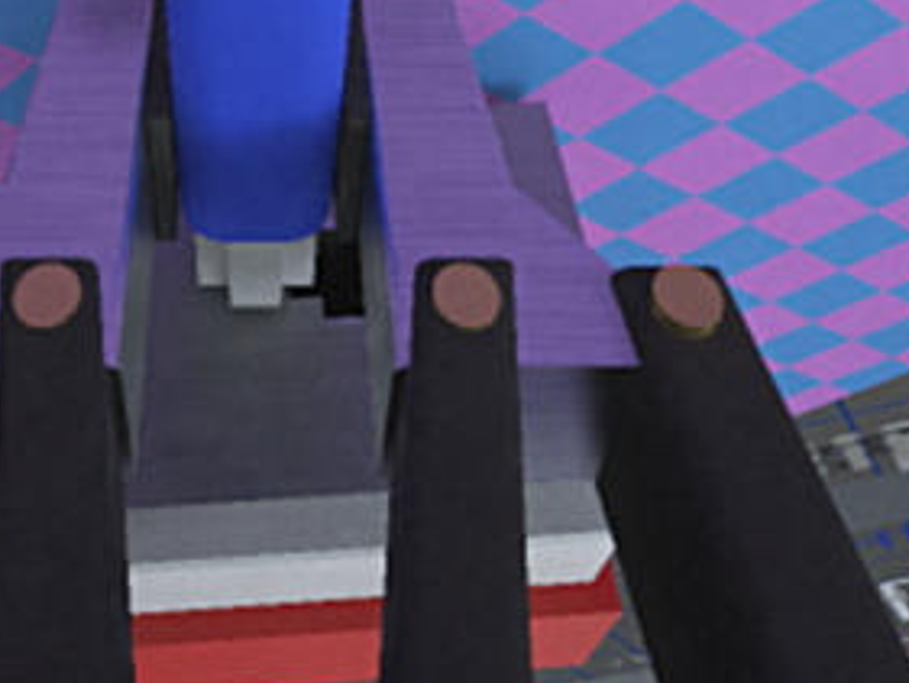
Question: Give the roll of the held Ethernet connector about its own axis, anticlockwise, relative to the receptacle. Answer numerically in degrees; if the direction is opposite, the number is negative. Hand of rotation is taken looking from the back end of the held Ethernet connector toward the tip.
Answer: -3
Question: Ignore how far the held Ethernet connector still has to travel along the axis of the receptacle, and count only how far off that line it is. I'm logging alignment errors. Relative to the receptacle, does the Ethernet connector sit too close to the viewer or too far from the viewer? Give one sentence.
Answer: It sits too close to the viewer.
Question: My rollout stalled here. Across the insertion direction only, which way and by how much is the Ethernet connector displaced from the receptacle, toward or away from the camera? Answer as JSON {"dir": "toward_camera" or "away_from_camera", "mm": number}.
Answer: {"dir": "toward_camera", "mm": 1.0}
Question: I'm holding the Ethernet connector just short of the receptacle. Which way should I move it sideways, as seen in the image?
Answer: Right.
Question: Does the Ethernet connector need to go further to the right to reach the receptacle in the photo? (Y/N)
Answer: Y
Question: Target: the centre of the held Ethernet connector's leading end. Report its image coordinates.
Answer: x=255, y=253
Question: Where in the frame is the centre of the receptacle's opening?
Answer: x=345, y=260
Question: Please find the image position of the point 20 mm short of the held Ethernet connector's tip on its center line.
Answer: x=256, y=151
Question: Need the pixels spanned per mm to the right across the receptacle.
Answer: 9.5
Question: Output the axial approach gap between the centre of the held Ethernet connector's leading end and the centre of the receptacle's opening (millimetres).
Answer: 1.7
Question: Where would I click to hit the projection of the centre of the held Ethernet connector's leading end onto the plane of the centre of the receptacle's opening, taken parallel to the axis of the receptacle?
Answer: x=255, y=261
